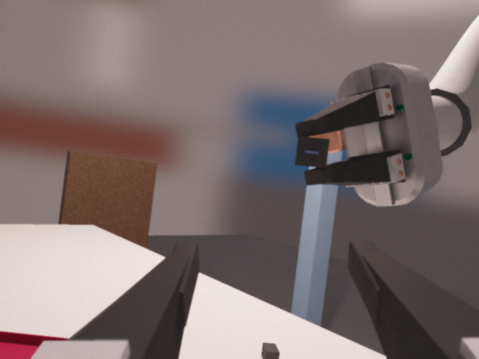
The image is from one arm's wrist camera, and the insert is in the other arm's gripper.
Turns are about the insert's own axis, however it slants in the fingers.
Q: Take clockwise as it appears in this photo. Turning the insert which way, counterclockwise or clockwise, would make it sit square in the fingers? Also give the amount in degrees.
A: 17° counterclockwise
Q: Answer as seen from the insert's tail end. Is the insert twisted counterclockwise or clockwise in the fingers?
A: counterclockwise
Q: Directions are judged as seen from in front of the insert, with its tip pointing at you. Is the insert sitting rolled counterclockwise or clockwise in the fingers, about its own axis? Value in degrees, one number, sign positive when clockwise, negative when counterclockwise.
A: 17
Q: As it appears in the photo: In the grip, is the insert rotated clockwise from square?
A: yes
